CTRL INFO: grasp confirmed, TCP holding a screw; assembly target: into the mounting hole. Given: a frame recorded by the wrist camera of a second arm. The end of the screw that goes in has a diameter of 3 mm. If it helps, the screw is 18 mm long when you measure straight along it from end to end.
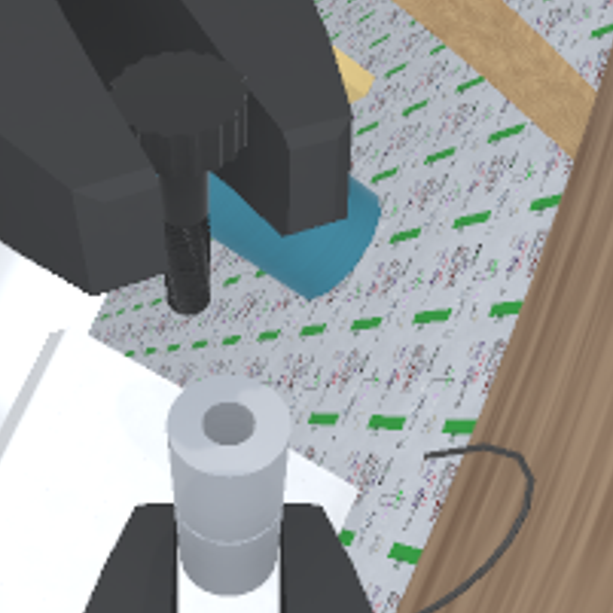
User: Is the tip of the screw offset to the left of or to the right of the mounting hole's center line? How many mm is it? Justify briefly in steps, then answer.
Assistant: Leading end at [188, 299], mounting hole at [228, 423]
Gap along the axis ≈ 16.6 mm
Pushed straight in, it lands at [196, 438]
Its miss has a component of 32.9 px left
Scale that way ≈ 12.21 px/mm
Offset = 32.9 / 12.21 = 2.7 mm
So: 2.7 mm left

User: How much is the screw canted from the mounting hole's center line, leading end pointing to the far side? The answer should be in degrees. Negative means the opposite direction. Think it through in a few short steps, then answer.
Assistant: If it were straight, the screw would be seen about 43° from end-on
It's seen about 38° from end-on
Its back end leans 43 - 38 = 5° to the near side, so its leading end points to the far side
So: +5

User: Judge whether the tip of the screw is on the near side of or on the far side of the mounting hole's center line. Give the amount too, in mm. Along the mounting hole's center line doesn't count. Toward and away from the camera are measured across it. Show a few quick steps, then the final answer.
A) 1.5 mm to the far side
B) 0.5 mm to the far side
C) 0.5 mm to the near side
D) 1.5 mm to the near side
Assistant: Leading end at [188, 299], mounting hole at [228, 423]
Gap along the axis ≈ 16.6 mm
Pushed straight in, it lands at [196, 438]
Its miss has a component of 14.7 px to the near side
Scale that way ≈ 10.06 px/mm
Offset = 14.7 / 10.06 = 1.5 mm
So: D
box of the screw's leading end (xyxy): [166, 281, 211, 317]
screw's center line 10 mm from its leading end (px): [183, 194]
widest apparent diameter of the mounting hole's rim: 53 px
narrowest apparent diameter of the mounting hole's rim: 43 px
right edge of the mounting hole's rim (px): [255, 422]
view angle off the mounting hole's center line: 35°
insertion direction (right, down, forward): [0.00, 0.54, 0.84]
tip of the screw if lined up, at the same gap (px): [228, 282]
